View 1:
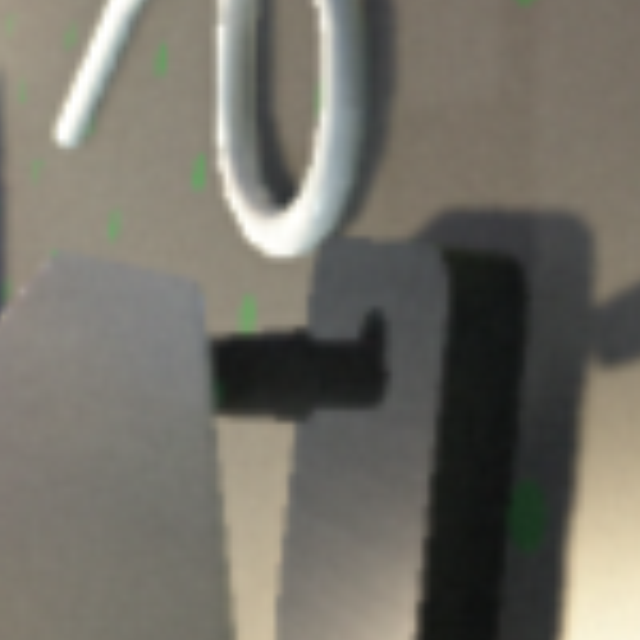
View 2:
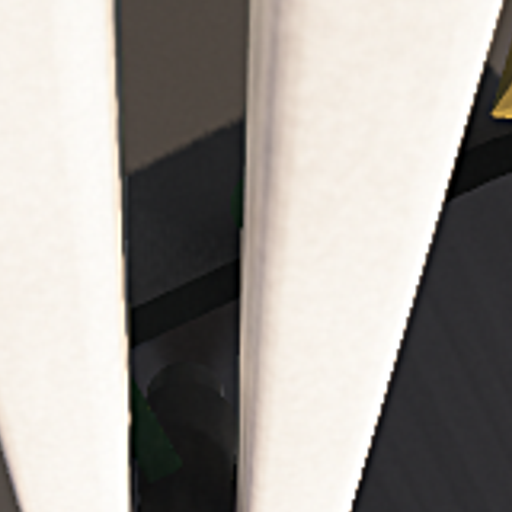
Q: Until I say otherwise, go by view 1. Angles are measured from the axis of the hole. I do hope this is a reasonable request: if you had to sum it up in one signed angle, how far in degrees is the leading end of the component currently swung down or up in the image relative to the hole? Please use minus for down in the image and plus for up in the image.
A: +4.5°
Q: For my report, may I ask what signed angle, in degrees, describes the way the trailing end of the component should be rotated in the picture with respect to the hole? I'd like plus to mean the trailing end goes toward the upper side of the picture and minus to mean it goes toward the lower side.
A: +4.5°
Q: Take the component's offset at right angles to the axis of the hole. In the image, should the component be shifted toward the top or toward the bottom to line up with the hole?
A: Toward the top
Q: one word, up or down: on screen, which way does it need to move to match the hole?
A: up
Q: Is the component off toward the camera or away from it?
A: toward
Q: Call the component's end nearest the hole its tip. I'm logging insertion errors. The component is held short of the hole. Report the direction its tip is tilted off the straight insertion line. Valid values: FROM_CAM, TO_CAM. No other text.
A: FROM_CAM
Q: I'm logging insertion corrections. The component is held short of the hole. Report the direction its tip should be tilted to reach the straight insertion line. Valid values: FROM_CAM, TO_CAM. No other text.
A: TO_CAM
